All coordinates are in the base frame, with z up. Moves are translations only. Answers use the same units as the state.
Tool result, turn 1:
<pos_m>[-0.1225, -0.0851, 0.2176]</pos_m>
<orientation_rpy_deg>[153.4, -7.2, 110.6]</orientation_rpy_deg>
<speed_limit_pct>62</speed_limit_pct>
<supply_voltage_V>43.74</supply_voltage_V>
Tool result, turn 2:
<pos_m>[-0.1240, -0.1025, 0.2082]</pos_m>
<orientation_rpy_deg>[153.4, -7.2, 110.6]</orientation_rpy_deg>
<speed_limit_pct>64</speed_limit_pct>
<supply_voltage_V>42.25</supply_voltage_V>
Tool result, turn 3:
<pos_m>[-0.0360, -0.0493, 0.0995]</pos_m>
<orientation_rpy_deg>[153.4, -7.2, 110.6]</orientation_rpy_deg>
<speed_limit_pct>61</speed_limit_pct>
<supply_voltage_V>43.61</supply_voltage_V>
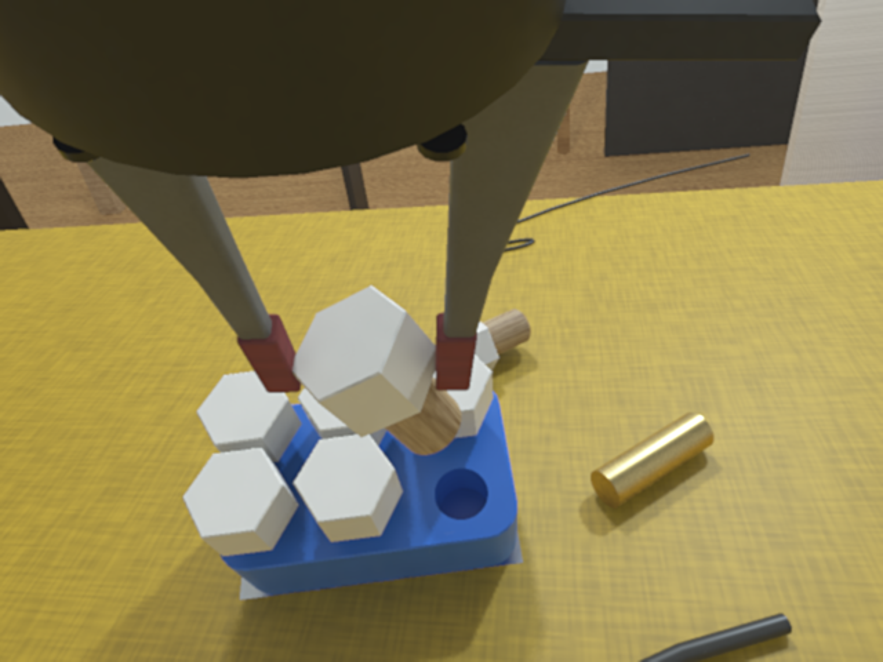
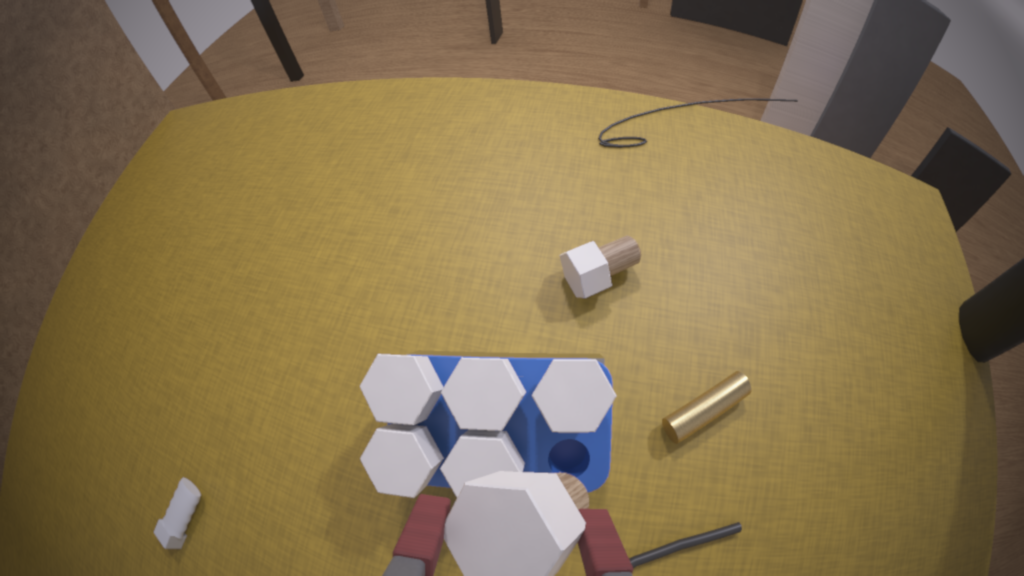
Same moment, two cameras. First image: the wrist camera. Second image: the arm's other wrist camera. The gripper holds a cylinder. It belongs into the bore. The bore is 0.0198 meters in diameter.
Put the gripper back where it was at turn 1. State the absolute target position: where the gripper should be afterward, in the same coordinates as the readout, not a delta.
[-0.1225, -0.0851, 0.2176]
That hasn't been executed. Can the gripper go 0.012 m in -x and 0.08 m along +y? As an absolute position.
[-0.0480, 0.0307, 0.0995]
